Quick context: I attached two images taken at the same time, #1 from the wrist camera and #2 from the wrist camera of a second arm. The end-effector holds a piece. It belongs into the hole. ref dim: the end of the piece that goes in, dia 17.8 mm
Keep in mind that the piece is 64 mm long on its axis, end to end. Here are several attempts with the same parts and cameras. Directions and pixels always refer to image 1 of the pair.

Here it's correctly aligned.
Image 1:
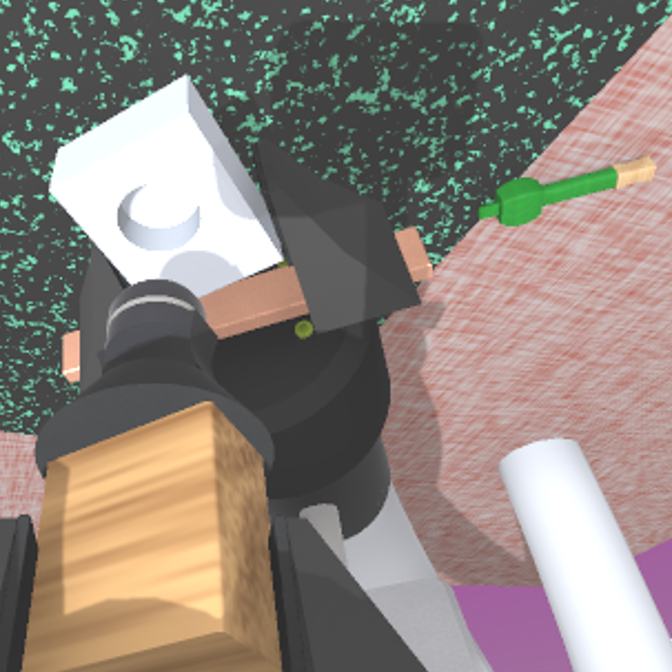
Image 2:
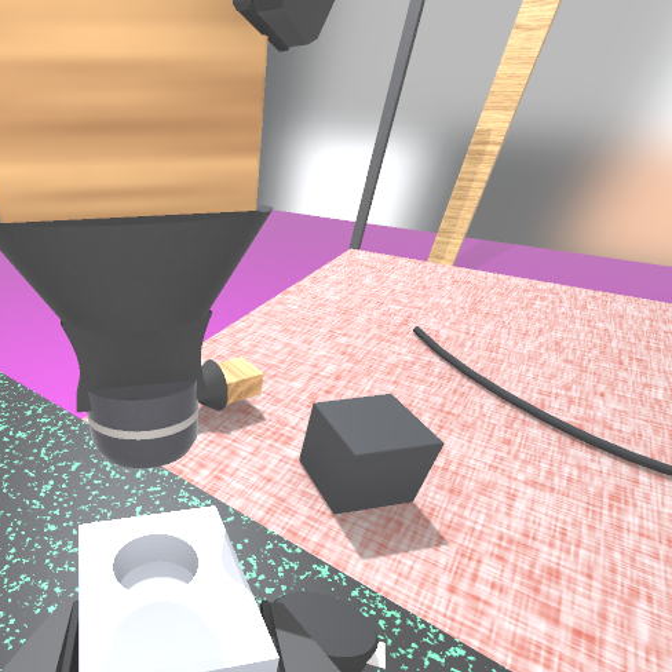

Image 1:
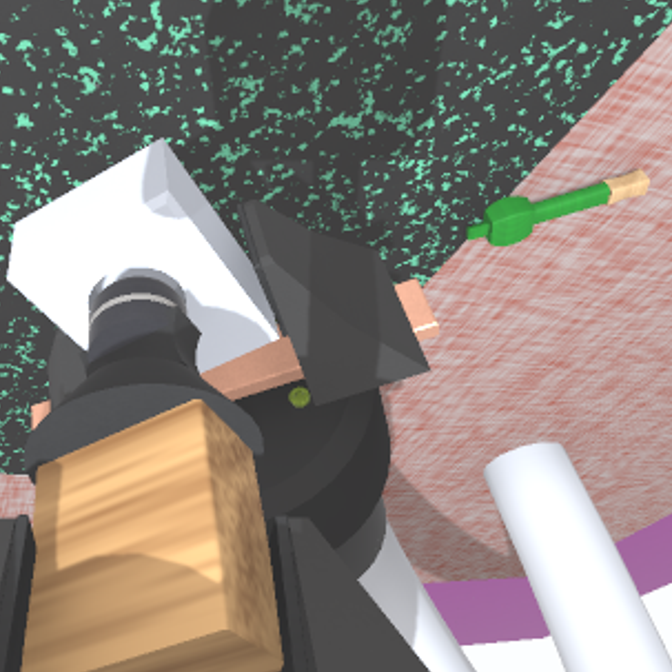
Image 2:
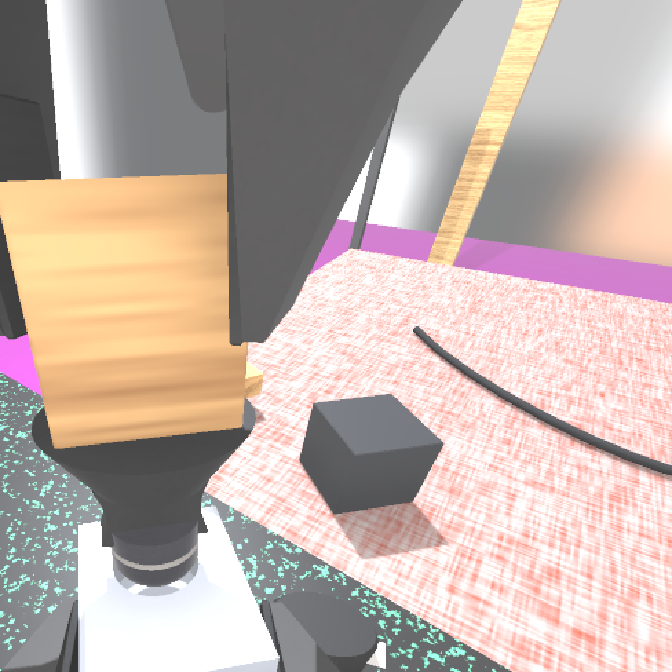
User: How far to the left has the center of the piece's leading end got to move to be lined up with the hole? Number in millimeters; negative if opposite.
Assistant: 0
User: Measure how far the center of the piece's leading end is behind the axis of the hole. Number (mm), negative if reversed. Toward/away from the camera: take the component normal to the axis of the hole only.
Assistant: 0
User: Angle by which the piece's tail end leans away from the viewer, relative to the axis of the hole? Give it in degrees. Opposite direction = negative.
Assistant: 0
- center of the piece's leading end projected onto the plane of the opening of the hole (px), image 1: (137, 303)
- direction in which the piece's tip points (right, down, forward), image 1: [-0.08, -0.71, 0.70]

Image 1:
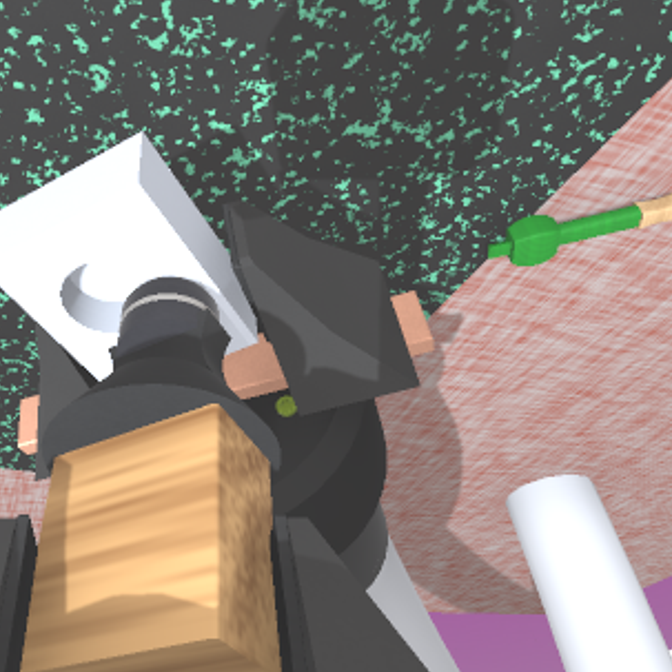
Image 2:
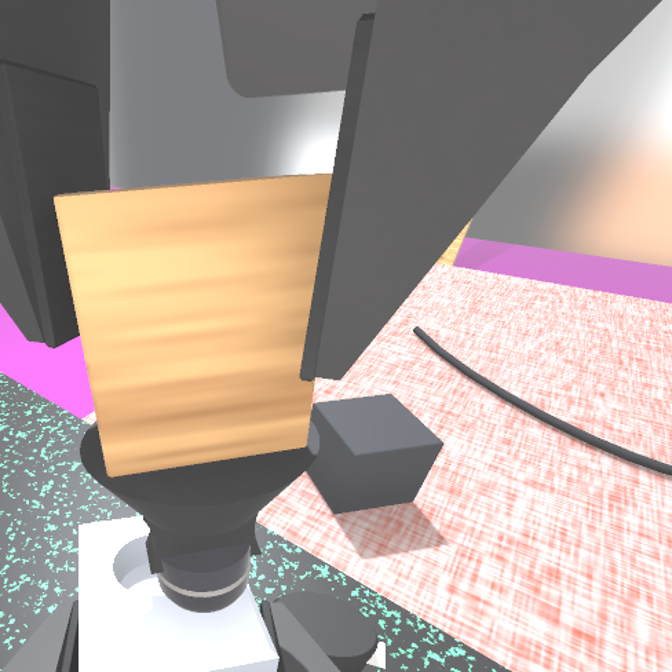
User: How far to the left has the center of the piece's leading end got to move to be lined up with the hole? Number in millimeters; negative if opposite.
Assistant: 11
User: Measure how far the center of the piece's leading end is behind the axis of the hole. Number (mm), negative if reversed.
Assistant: 1
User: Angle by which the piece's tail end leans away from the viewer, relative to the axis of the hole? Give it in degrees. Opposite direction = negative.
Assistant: 1
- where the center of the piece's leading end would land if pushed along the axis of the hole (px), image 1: (171, 306)
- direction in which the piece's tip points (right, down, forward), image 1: [0.03, -0.71, 0.70]

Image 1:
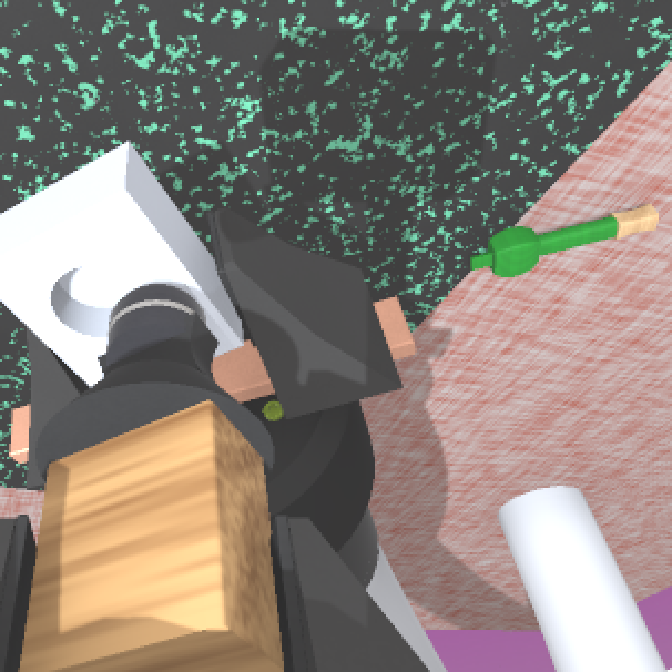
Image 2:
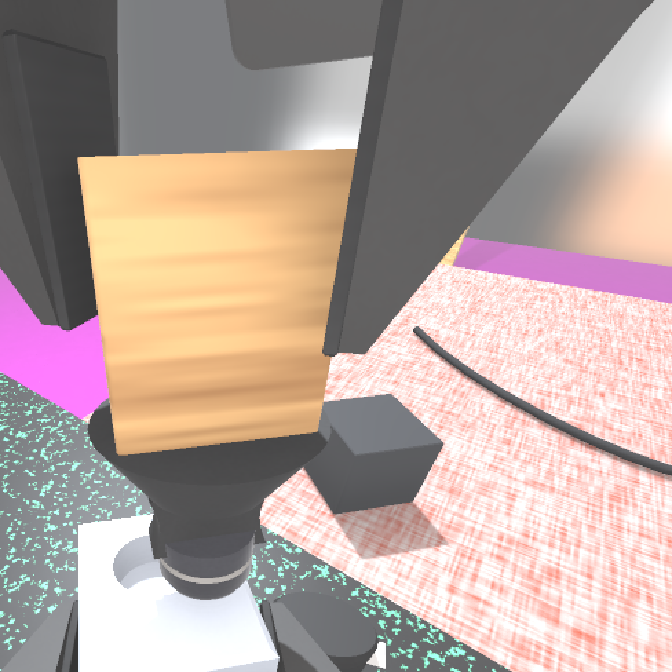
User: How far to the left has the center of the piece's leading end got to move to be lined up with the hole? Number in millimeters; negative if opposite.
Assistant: 11
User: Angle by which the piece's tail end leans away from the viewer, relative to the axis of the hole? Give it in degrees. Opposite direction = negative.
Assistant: 0
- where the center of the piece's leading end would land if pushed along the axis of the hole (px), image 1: (158, 306)
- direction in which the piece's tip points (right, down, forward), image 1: [-0.02, -0.68, 0.73]
